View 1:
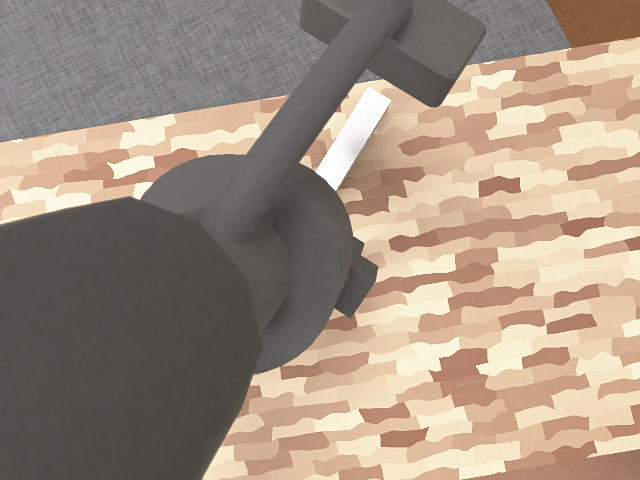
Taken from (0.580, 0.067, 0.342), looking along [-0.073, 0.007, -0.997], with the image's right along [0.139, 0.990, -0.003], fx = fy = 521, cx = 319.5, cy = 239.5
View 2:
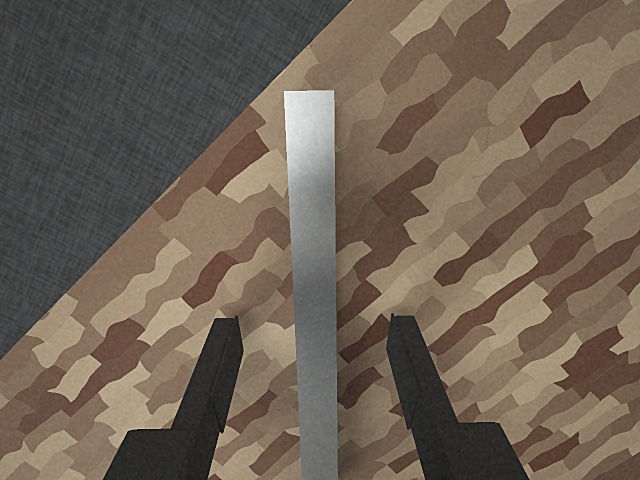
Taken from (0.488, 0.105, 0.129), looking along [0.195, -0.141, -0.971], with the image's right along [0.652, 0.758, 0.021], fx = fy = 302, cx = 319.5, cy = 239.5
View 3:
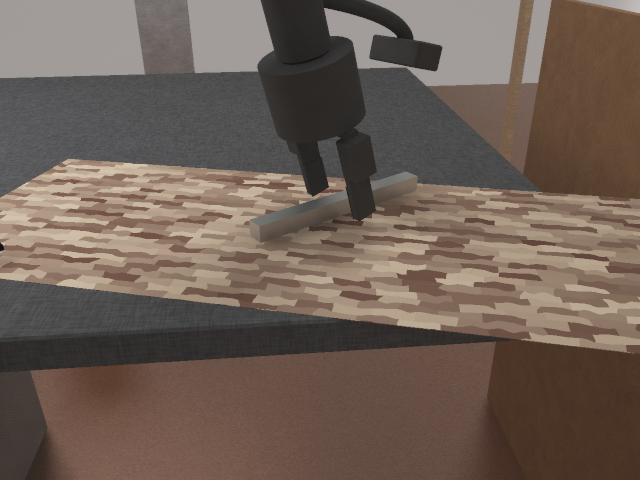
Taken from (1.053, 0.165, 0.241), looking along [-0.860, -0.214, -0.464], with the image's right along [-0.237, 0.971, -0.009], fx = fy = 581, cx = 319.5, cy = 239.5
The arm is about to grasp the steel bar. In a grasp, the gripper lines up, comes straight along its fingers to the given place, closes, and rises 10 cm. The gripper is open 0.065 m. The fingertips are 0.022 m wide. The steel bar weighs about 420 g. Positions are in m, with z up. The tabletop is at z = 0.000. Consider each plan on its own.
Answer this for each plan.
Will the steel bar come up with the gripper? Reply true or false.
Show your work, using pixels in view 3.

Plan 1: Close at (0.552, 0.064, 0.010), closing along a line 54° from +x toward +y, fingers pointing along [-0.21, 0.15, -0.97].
Open fingertips: (321, 196) and (367, 217)
Their height above the table: 0.010 m
Way in: clear.
The fingers overlap it by 0.010 m from their tips.
Width at the pads: 0.017 m
Once gripped, the pads press on it head-on.
Weight: about 420 g
Center of mass: (340, 203)
The pads can hold that.
Answer: true

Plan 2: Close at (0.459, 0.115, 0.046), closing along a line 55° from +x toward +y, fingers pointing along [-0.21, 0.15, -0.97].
Open fingertips: (386, 136) and (433, 151)
Their height above the table: 0.046 m
Way in: clear.
Between the pads: nothing. They close 0.105 m to the side of it.
Answer: false
